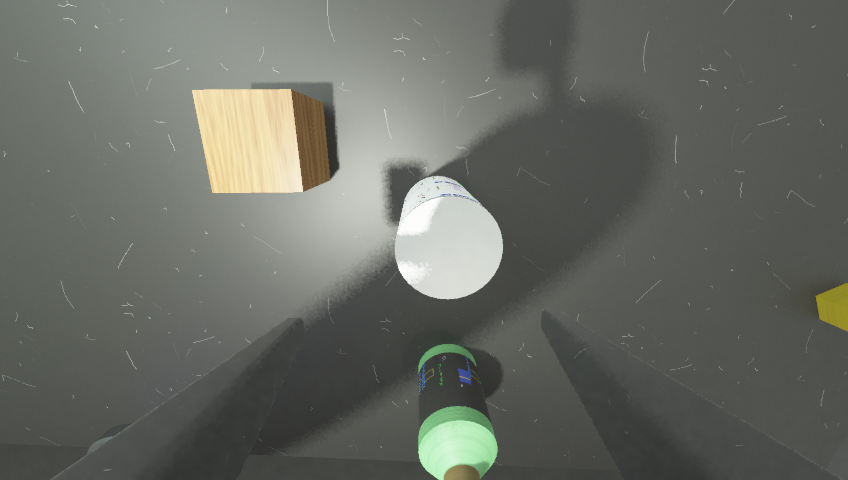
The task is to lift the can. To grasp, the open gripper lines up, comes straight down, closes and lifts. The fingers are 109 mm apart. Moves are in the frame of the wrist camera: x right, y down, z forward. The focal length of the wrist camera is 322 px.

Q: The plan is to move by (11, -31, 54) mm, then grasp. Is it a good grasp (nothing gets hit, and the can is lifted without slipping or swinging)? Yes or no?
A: Yes
